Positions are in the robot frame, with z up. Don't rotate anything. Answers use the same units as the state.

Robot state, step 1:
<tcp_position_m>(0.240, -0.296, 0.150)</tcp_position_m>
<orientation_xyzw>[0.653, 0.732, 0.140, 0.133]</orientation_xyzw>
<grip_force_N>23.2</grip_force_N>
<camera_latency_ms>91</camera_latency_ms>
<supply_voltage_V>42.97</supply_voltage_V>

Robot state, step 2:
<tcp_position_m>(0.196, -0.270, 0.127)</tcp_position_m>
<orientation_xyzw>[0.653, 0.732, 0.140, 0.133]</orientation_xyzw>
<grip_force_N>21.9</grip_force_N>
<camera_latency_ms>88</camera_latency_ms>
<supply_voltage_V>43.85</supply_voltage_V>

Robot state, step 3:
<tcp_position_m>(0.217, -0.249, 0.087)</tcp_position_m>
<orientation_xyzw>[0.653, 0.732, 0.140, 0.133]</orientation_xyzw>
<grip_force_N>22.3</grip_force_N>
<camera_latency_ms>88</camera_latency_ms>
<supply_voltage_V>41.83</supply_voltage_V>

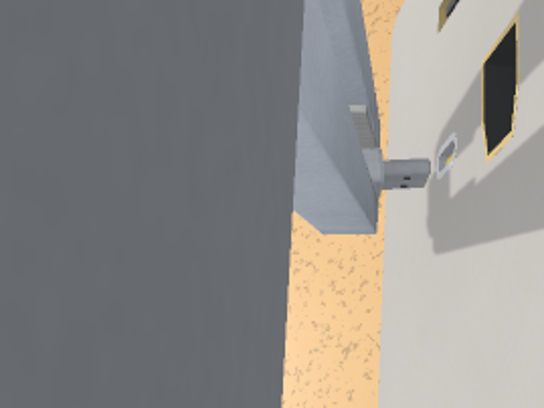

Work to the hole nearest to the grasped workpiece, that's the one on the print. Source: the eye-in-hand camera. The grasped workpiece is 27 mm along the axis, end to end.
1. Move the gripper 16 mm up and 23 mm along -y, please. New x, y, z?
(0.217, -0.272, 0.103)
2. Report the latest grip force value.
22.3 N
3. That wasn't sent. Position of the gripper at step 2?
(0.196, -0.270, 0.127)
